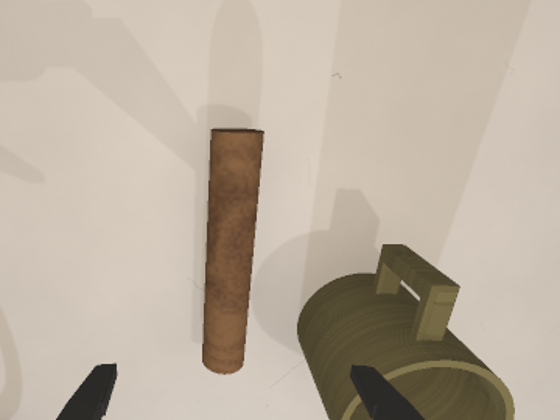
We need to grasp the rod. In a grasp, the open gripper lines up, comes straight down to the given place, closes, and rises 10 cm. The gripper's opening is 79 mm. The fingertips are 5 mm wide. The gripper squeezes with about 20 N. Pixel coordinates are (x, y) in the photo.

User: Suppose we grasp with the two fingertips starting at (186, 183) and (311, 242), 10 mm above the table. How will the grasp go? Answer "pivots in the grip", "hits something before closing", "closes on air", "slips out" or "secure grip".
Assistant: secure grip
